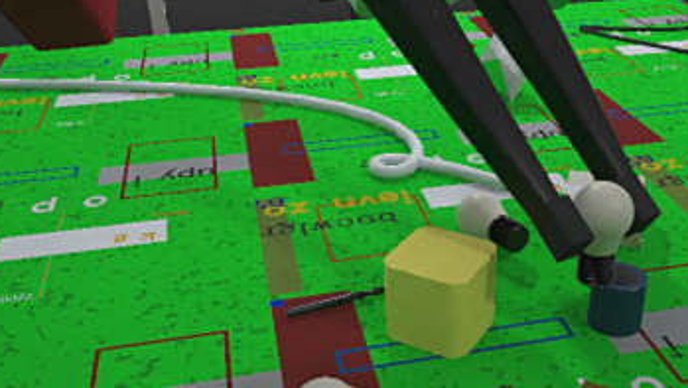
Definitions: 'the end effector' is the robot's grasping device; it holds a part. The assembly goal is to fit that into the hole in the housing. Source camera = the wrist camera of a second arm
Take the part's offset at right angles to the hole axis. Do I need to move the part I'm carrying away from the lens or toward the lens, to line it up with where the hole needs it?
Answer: I need to move it away from the lens.
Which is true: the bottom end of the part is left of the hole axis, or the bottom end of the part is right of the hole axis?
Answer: Left
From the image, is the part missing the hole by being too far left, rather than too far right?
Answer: Yes
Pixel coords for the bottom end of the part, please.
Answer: (594,279)
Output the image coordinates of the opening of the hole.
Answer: (619,275)
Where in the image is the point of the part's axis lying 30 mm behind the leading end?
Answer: (603,196)
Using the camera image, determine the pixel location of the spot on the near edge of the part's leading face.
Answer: (592,287)
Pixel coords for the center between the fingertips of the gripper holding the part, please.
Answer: (610,238)
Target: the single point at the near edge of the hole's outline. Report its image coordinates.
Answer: (618,285)
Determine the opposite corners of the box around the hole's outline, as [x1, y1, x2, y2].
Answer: [600, 265, 639, 285]
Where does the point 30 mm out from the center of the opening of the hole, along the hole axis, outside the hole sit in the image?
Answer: (630,195)
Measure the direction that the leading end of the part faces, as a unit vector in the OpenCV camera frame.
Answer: [0.00, 0.89, 0.46]
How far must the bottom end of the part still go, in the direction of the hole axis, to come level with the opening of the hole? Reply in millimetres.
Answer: 2.2 mm
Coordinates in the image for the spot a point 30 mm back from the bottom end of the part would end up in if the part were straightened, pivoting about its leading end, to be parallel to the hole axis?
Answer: (602,198)
